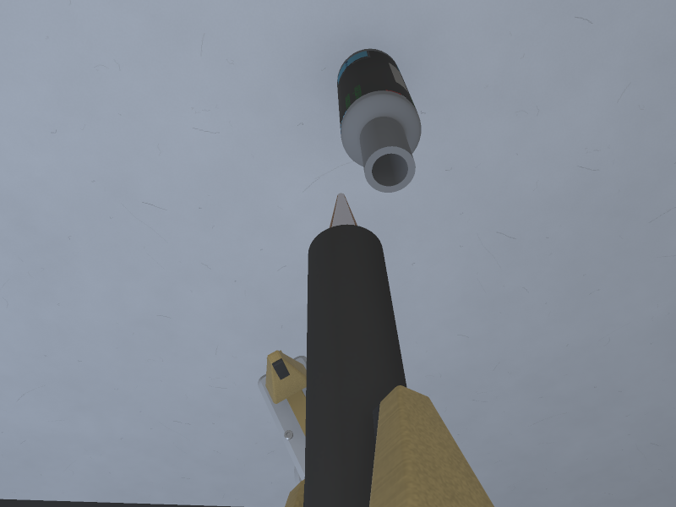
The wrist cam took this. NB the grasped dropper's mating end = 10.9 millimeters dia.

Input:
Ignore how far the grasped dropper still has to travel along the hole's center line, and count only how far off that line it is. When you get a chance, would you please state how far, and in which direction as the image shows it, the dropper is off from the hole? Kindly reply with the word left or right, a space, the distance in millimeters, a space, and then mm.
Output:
left 16.3 mm
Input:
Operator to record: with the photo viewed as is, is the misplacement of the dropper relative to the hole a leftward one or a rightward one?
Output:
Leftward
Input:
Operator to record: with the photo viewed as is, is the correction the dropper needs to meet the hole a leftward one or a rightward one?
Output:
Rightward
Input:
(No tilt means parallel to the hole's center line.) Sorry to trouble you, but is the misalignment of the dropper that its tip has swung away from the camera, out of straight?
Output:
No
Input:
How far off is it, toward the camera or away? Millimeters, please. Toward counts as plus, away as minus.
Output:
+8.1 mm
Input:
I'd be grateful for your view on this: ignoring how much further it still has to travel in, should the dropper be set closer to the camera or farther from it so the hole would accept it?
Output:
farther
